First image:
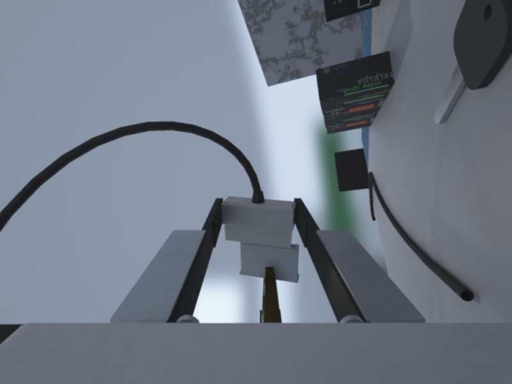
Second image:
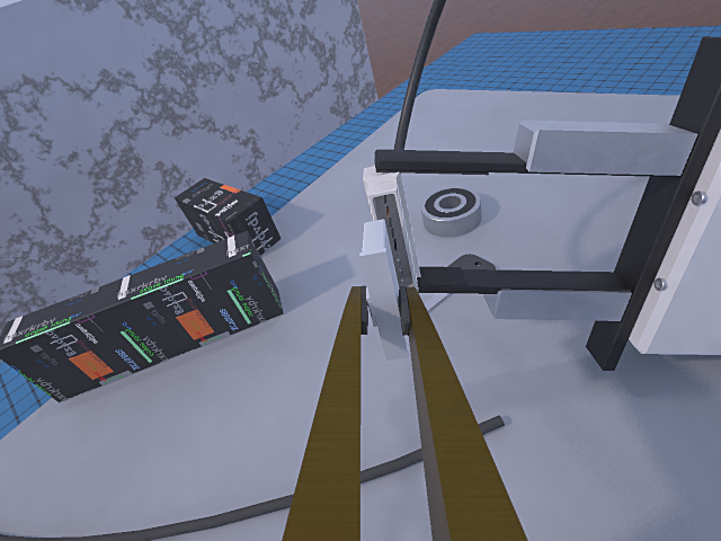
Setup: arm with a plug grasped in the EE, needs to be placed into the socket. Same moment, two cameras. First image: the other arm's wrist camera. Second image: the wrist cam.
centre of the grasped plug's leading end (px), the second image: (385,269)
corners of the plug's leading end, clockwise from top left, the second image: (363,222), (384,218), (404,311), (385,313)
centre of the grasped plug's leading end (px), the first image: (269,243)
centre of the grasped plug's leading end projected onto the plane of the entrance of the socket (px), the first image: (269,238)
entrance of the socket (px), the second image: (394,246)
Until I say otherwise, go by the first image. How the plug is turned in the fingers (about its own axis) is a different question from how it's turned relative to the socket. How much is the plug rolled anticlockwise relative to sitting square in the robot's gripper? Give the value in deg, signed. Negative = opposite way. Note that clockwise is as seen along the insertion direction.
13.6
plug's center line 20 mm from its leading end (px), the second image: (385,303)
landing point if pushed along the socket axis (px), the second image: (385,263)
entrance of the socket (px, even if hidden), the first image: (258,240)
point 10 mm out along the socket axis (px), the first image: (258,254)
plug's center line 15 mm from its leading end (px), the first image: (269,264)
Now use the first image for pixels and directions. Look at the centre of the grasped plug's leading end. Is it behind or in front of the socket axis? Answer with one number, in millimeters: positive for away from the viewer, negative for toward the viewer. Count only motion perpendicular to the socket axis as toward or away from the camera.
3.1
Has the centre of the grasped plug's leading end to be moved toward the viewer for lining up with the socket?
yes
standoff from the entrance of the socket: 3.8 mm
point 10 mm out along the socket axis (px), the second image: (395,261)
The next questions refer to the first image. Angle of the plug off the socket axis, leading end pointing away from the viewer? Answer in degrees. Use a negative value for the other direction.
0.0
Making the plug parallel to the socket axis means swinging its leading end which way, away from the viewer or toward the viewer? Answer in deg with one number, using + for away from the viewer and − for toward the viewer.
0.0
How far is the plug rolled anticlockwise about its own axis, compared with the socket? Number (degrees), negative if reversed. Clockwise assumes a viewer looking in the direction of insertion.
-1.1
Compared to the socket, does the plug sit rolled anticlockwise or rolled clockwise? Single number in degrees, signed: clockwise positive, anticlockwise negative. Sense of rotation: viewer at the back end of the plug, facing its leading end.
1.1
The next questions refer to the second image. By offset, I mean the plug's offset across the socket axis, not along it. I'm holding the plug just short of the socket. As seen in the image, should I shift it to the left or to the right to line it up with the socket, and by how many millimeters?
To the right, 3.5 mm
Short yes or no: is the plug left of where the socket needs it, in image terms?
Yes
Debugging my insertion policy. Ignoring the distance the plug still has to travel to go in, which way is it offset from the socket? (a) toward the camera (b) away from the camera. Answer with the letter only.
b
